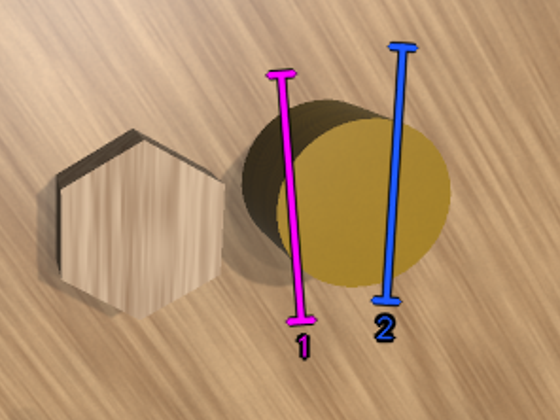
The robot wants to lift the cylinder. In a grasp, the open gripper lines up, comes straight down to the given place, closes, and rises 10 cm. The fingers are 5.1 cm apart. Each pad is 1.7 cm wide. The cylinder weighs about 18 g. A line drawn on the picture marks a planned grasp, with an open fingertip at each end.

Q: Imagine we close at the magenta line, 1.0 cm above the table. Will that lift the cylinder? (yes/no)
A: yes
